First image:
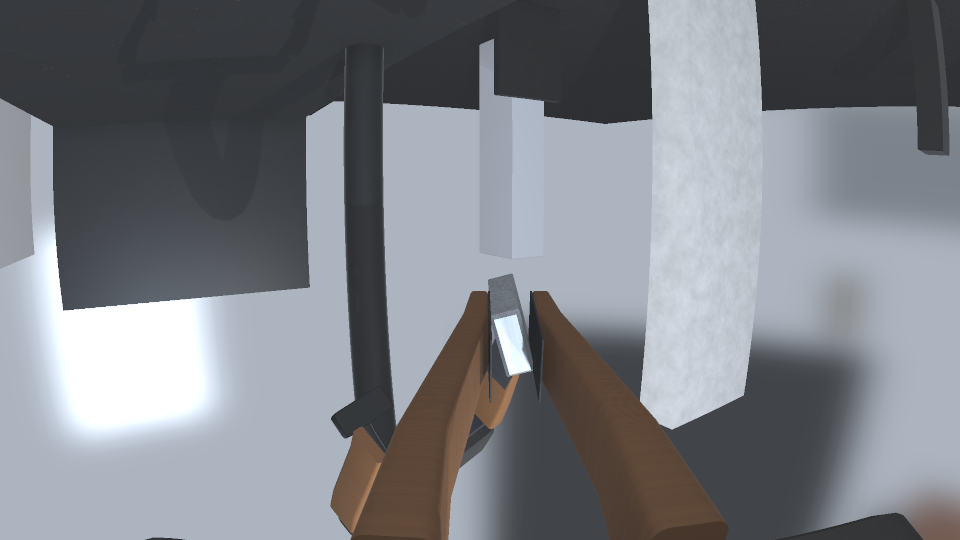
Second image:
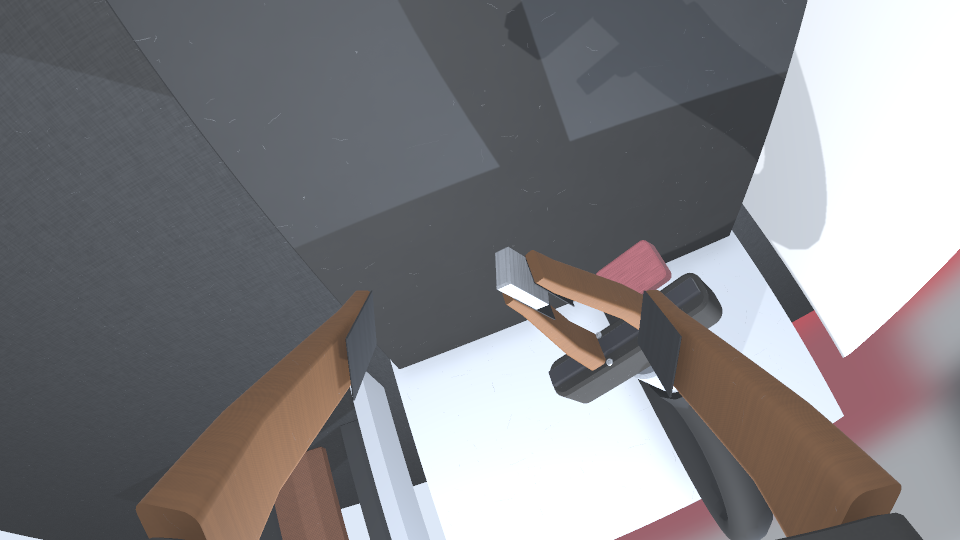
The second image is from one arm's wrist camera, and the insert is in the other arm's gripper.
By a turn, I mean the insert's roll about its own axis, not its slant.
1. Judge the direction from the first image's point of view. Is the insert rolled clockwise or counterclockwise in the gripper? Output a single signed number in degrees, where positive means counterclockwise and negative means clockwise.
+15
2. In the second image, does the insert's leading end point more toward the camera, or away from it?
Toward
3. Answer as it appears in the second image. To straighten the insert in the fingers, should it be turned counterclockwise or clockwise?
Counterclockwise
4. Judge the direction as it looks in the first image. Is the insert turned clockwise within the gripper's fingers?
No
